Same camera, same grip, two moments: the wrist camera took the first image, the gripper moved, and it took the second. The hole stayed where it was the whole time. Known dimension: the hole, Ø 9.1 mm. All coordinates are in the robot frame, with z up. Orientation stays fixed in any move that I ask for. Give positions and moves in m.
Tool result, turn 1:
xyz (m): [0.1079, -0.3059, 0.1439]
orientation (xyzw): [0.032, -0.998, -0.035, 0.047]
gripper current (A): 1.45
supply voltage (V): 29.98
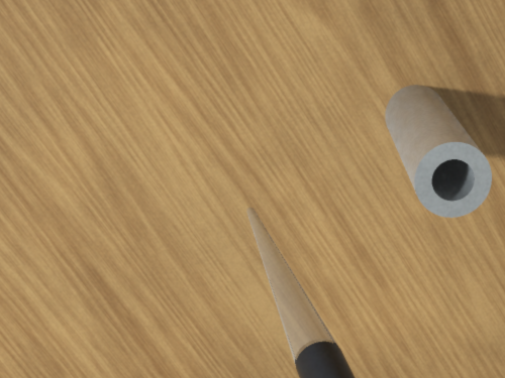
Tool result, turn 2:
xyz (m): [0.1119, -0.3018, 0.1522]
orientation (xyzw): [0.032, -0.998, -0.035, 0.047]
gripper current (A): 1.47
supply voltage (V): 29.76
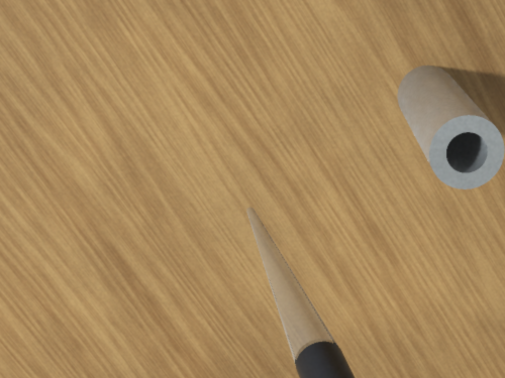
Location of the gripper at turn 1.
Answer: [0.1079, -0.3059, 0.1439]

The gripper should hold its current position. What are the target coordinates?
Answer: [0.1119, -0.3018, 0.1522]
